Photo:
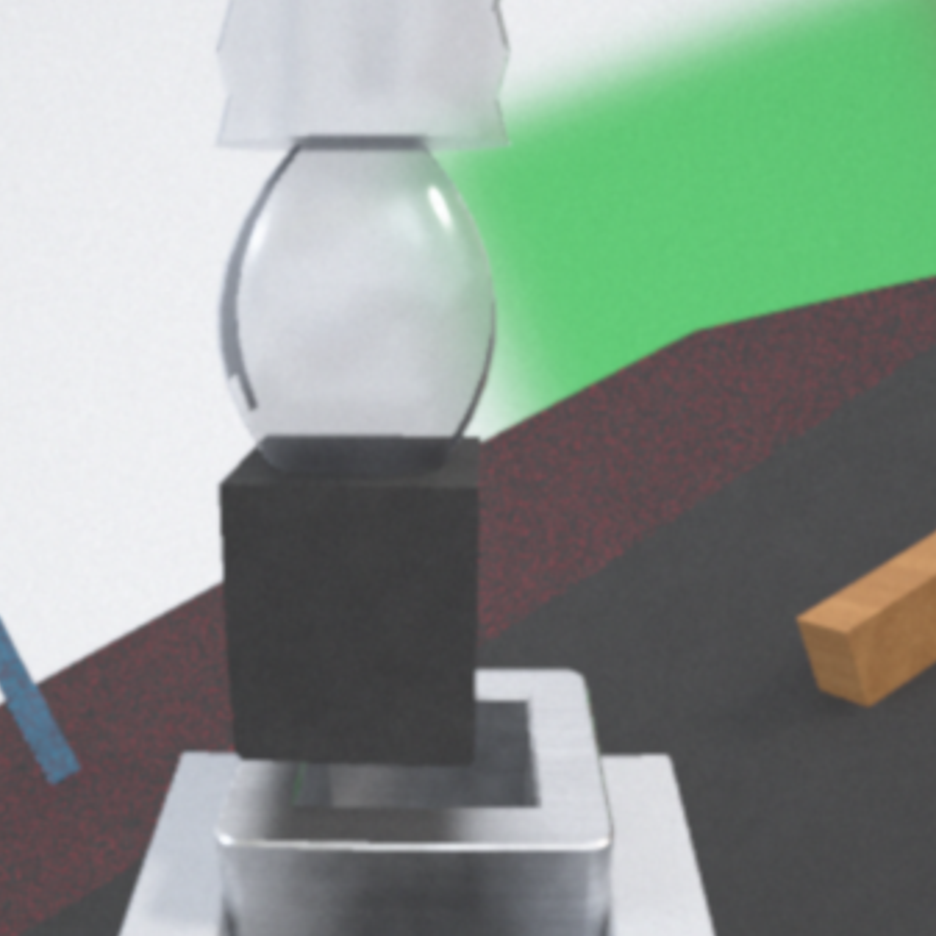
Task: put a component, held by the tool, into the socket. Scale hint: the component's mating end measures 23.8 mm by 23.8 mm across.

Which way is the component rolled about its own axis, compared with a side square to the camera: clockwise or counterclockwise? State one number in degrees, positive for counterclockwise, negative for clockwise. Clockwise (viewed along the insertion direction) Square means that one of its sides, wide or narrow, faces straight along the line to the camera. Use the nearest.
-6.2
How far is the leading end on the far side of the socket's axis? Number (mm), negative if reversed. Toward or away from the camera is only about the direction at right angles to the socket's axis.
0.6
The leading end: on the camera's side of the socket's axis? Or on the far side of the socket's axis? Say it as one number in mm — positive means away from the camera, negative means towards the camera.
0.6
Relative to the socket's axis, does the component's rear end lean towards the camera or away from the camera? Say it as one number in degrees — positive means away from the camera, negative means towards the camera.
2.5
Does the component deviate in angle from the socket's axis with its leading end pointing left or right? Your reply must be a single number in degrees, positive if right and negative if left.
-1.1
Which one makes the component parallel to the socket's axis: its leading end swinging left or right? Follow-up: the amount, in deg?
1.1° right
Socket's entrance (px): (420,745)
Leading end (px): (365,715)
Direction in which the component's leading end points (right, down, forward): [-0.02, 0.96, 0.28]
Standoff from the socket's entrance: 3.6 mm
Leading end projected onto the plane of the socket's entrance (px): (366,744)
